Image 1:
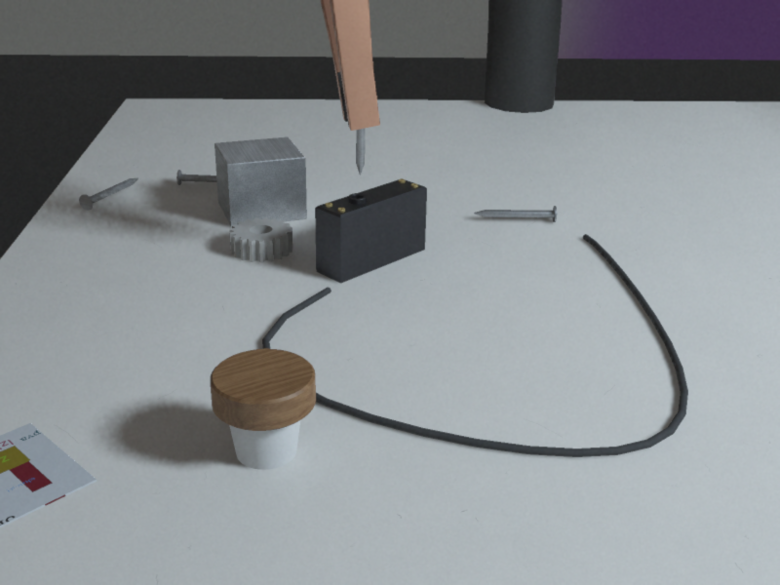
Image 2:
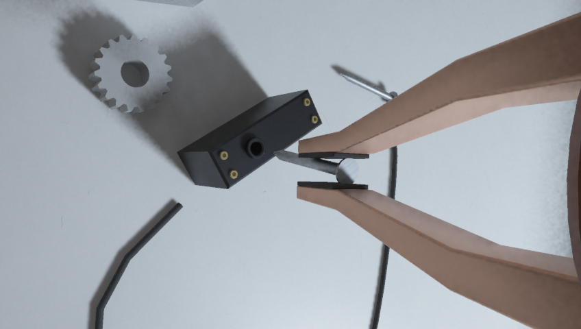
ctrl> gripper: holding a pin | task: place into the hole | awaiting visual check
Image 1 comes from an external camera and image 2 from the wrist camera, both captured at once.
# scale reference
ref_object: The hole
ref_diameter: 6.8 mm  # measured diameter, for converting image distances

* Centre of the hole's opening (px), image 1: (357, 196)
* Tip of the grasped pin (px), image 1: (360, 174)
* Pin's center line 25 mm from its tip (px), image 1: (360, 133)
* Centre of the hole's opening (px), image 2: (257, 148)
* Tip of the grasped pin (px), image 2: (273, 152)
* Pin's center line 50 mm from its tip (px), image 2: (342, 170)
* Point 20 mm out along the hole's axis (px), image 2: (279, 147)
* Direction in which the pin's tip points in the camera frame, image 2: [-0.56, -0.16, 0.82]
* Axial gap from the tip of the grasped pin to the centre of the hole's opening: 14 mm
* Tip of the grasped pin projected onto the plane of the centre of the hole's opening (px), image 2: (258, 153)
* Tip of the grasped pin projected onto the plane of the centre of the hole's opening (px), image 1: (360, 197)
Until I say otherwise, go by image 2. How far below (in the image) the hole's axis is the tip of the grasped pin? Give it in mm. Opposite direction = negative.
3
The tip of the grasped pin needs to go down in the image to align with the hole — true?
No
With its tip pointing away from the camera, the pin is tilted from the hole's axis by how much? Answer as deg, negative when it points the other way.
1.5
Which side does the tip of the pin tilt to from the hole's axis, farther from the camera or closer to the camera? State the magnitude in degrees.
Farther, 1.5°
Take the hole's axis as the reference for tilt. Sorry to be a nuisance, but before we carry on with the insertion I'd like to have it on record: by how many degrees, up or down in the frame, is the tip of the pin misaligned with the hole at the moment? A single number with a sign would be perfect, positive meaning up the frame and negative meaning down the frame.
+8.1°
